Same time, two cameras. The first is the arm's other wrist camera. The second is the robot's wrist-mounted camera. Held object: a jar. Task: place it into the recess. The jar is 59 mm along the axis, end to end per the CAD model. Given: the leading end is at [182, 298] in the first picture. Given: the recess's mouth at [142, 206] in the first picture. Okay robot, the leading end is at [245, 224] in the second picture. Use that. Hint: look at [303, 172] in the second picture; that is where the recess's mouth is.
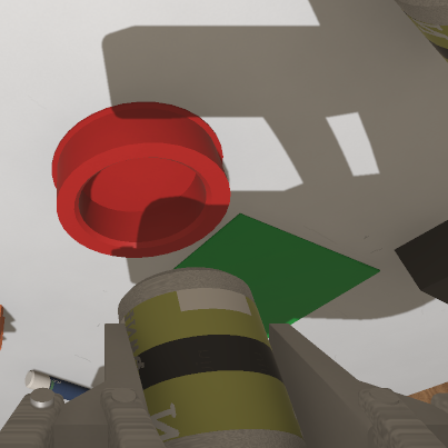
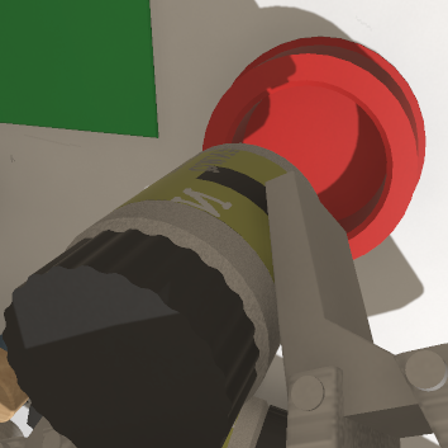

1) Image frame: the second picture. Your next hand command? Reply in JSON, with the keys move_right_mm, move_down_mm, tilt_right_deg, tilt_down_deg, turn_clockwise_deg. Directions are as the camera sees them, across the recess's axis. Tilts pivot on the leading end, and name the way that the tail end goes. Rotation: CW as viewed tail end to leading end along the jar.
{"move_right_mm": 7.1, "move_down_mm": -2.3, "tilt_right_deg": 3, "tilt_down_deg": 1, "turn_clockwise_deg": 0}
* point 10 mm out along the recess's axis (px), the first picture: [146, 230]
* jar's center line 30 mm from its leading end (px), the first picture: [210, 417]
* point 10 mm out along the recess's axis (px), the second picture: [296, 184]
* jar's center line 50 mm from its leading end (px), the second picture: [141, 345]
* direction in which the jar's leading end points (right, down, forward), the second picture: [0.34, -0.49, 0.80]
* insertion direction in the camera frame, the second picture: [0.29, -0.51, 0.81]
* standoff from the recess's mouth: 33.3 mm
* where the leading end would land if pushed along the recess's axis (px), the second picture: [277, 177]
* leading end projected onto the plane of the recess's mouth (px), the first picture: [163, 209]
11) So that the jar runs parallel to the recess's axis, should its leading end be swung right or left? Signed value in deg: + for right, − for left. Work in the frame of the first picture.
1
